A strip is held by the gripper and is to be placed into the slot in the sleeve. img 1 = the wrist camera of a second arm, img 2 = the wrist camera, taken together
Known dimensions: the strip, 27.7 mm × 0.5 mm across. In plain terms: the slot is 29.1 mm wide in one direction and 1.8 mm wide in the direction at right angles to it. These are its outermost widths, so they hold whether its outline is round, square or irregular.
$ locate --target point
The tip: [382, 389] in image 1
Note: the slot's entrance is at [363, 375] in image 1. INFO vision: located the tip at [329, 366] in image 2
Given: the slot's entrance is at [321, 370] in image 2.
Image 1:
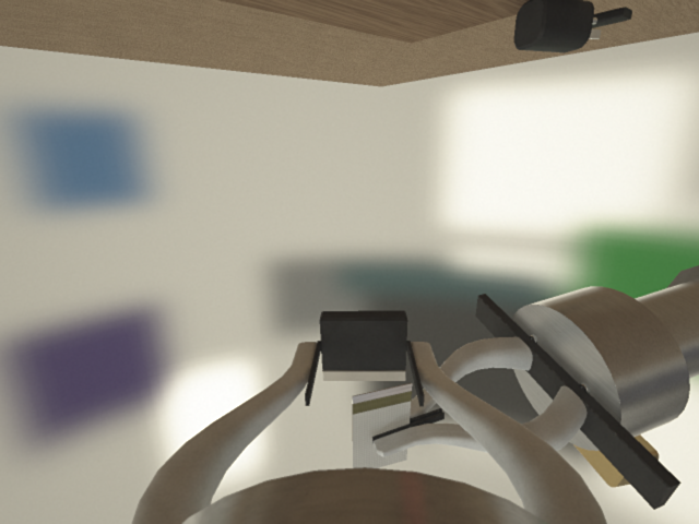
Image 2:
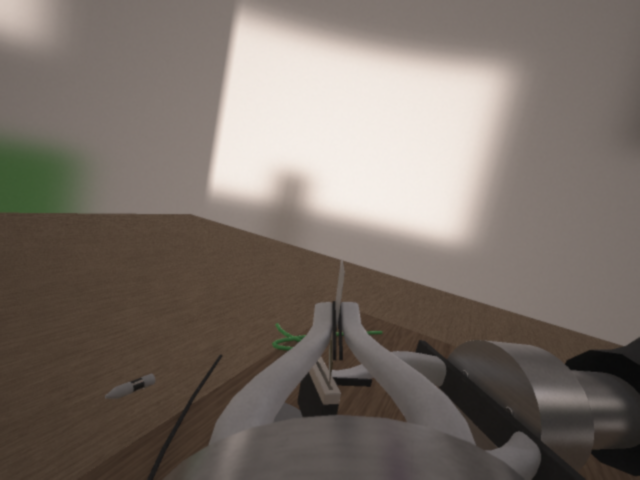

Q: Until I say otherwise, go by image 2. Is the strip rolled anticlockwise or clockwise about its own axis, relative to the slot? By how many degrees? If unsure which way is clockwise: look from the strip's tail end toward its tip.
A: 18° clockwise
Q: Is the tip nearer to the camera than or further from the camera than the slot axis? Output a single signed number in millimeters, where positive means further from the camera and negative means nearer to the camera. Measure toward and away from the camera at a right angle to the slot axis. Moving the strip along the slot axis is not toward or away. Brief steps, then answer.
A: Image 2: tip at [329, 366], slot at [321, 370]
Image 1: tip at [382, 389], slot at [363, 375]
Let g be the gap along the axis, d the offset away from image 2's camera, and s the offset to the right in image 2
s ≈ 3.2 mm
In image 2 it looks 2.3 mm out along the axis: 0.86 g + 0.51 d - 0.01 s = 2.3
In image 1 it looks 8.1 mm across the axis (right is positive): -0.92 d + 0.39 s = 8.1
Solving: g = 7.1 mm, d = -7.4 mm
Final answer: -7.4
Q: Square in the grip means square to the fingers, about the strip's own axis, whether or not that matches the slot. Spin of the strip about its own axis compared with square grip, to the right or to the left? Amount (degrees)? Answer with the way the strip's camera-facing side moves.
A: 1° right
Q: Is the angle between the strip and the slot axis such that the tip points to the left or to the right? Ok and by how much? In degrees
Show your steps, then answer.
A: Tip at [329, 366]
30 mm back along its center line: [337, 302]
If it were straight, that would be at [340, 303]
The difference has a component of 3.0 px to the left
At about 2.32 px/mm, that's 3.0 / 2.32 = 1.3 mm
Its tail end leans asin(1.3 / 30) = 2° that way, so its tip points to the right
Final answer: 2° right
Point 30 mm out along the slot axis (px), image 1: [364, 430]
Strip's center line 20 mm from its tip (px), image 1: [381, 424]
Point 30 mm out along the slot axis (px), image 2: [332, 311]
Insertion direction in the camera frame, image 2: [-0.16, 0.97, 0.18]
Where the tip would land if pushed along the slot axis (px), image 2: [326, 380]
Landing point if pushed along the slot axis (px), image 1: [382, 375]
